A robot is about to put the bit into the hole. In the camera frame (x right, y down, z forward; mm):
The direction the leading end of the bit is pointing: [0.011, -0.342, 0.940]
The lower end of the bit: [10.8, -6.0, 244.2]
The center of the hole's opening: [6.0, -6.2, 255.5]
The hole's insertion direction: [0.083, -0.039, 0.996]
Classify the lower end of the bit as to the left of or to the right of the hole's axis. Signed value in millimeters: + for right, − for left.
+6

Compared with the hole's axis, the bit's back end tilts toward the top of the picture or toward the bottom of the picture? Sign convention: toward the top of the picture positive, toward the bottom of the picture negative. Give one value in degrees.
-18

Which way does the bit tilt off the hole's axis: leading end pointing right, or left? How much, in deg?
left, 4 degrees

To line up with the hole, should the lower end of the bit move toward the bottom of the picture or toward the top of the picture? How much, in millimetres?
0 mm
